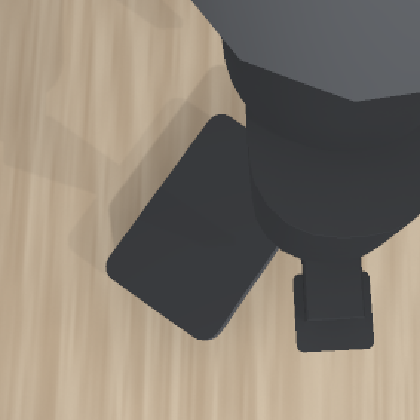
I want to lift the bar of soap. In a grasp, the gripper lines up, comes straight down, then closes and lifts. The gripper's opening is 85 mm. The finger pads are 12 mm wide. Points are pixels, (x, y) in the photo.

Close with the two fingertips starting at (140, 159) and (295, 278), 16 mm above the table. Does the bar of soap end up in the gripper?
Yes.
